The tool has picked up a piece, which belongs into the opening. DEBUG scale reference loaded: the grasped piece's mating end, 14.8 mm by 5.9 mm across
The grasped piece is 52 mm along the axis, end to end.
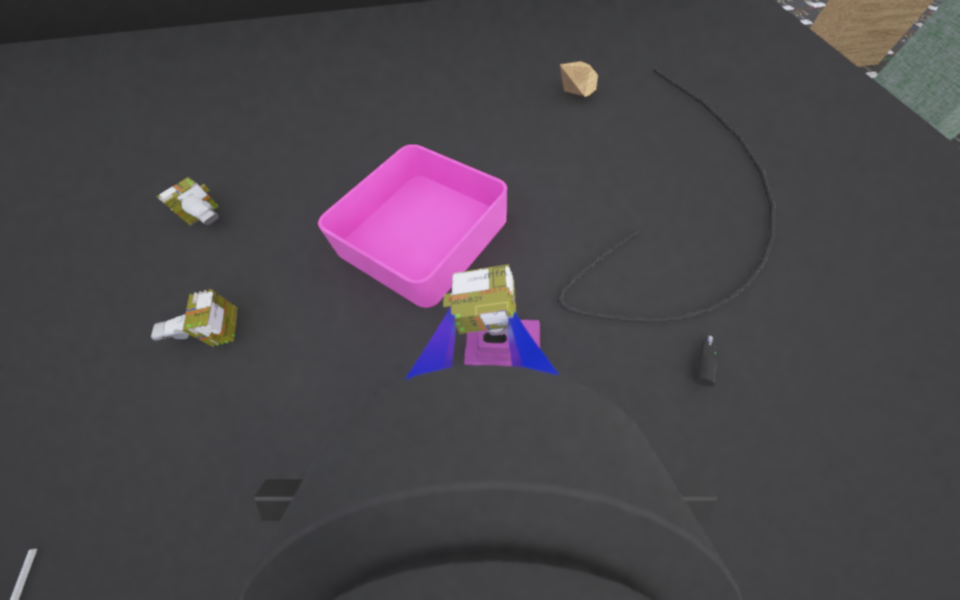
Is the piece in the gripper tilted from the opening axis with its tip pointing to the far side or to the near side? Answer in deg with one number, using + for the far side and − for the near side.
-0.4
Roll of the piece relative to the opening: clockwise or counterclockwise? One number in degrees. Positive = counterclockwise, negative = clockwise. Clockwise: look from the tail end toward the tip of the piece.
4.1
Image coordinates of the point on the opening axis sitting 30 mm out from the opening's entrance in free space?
(494,318)
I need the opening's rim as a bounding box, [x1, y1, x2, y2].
[482, 332, 506, 343]
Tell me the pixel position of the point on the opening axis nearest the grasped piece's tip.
(494,330)
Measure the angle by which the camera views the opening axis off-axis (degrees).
23.4°
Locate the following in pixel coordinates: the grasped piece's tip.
(500,330)
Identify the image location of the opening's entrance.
(494,337)
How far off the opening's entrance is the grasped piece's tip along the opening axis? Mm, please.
12 mm
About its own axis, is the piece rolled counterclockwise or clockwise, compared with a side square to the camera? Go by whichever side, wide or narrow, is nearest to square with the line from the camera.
clockwise
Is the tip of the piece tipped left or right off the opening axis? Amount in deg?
right, 12.5°
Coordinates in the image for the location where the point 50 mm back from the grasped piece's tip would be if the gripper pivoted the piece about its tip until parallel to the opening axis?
(500,291)
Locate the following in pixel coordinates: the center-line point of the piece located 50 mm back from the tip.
(480,292)
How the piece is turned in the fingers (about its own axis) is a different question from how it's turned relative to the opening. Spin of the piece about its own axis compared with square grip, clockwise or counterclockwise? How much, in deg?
clockwise, 0.1°
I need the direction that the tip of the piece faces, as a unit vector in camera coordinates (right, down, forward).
[0.27, 0.49, 0.83]
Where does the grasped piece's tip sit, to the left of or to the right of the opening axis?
right
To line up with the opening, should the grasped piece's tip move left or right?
left
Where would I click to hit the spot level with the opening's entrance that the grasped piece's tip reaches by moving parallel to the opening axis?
(500,337)
